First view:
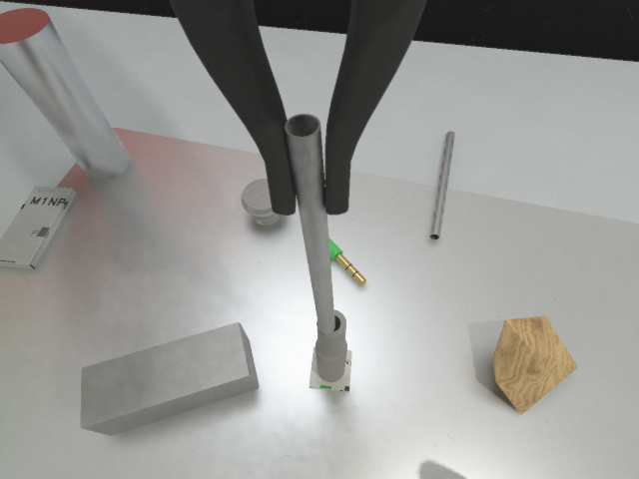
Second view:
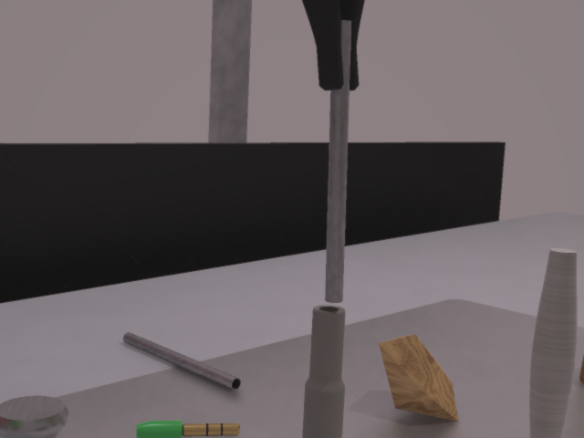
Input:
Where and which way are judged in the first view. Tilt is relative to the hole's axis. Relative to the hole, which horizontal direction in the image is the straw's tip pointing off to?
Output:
Right
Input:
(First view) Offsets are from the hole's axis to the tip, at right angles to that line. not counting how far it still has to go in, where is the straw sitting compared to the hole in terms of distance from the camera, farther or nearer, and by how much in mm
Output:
nearer, 3.3 mm
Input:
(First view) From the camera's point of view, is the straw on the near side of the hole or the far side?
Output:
The near side.
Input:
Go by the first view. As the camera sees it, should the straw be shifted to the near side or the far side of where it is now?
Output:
the far side
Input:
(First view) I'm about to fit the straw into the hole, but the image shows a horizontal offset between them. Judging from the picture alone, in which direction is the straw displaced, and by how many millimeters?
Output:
Left, 2.3 mm.
